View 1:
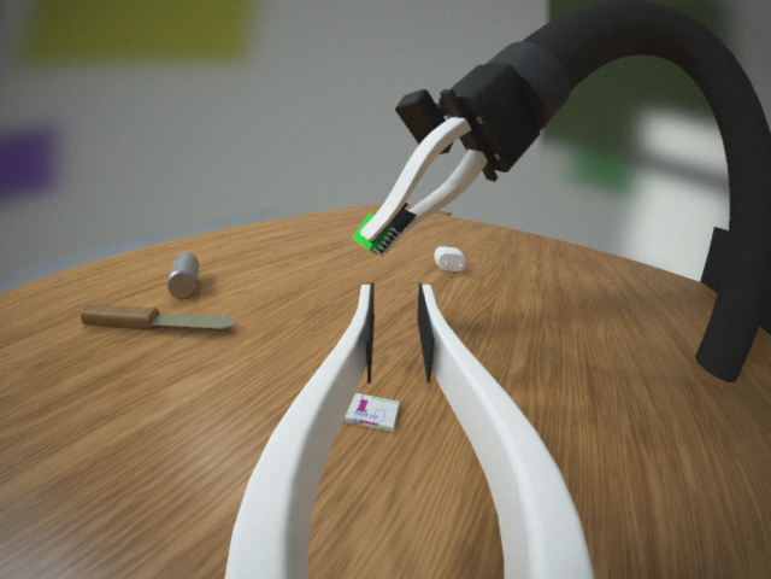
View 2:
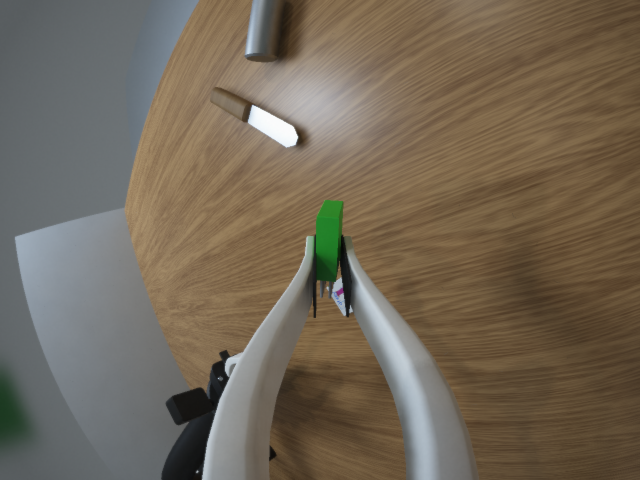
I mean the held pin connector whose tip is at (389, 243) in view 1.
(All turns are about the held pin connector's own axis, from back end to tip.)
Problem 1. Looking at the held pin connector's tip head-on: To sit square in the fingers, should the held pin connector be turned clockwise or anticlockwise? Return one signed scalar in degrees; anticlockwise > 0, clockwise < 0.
-9
